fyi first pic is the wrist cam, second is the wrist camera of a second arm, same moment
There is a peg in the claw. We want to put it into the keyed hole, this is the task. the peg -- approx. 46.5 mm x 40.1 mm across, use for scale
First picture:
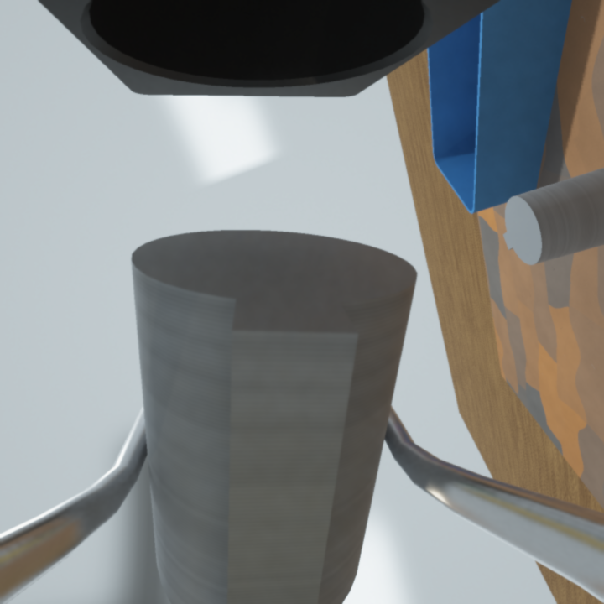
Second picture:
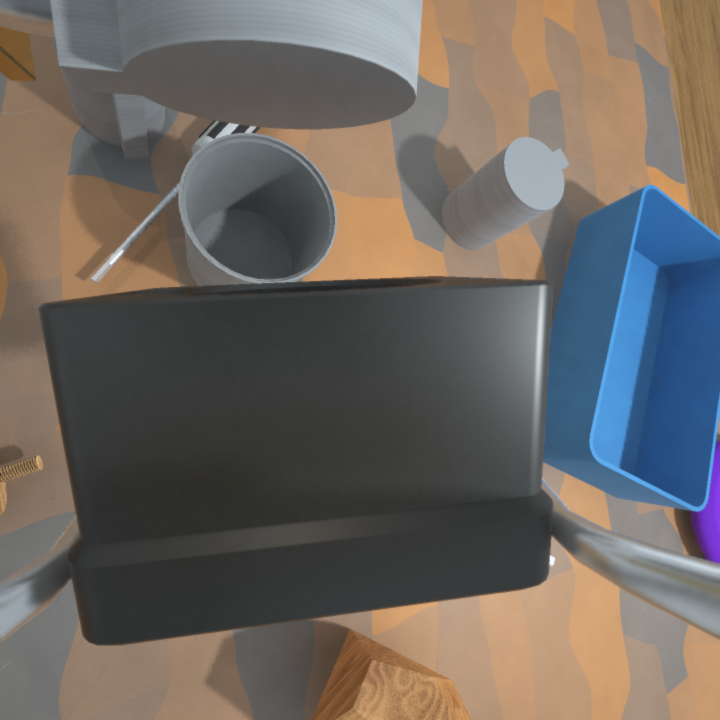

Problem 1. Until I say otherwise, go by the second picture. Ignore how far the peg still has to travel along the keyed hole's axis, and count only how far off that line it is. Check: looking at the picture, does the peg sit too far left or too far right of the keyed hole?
Too far left

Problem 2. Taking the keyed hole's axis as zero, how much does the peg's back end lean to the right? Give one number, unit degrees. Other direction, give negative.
3

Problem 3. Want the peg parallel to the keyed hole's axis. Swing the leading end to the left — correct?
no

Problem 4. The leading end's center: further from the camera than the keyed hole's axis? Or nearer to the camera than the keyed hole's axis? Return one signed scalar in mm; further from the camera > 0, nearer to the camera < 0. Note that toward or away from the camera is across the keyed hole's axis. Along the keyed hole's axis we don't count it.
0.7

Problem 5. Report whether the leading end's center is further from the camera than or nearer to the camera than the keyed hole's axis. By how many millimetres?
further, 0.7 mm

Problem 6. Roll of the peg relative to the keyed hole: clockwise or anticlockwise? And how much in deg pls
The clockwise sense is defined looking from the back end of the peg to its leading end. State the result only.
anticlockwise, 4 degrees

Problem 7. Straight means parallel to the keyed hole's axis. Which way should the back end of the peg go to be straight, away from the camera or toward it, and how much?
Away from the camera, 5 degrees.

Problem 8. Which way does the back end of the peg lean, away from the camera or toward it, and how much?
Toward the camera, 5 degrees.
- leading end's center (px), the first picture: (277,254)
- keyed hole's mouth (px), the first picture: (262,49)
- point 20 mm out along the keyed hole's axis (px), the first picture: (268,205)
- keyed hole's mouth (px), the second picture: (305,285)
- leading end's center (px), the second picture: (276,98)
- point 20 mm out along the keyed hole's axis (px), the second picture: (298,147)
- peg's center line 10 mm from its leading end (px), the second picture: (275,16)
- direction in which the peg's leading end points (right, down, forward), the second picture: [-0.03, 0.96, 0.28]
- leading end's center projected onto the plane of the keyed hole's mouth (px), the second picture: (288,285)
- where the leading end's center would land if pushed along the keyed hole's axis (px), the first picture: (270,42)

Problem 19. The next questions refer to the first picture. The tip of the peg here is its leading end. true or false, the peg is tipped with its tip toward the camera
true

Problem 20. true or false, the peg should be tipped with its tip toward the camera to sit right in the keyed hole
false

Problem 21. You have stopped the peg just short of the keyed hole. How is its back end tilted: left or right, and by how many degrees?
Left, 5°

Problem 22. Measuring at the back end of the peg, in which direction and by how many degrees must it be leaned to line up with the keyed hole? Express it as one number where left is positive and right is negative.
-5°
